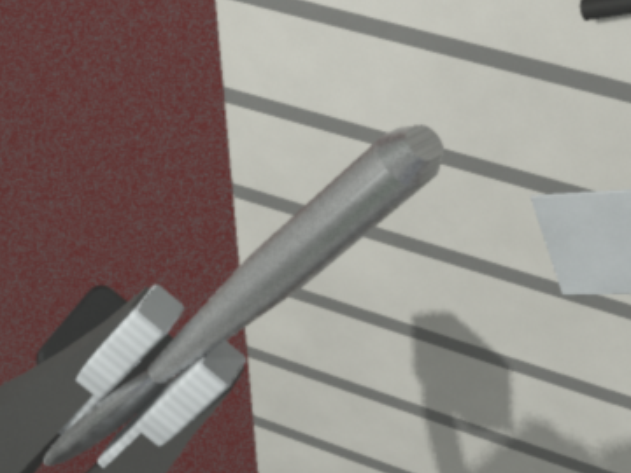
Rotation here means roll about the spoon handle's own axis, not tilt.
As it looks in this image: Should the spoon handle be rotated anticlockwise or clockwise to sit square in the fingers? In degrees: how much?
18 degrees anticlockwise

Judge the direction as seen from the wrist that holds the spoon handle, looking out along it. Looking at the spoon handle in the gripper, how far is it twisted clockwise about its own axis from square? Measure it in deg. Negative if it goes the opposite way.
-18
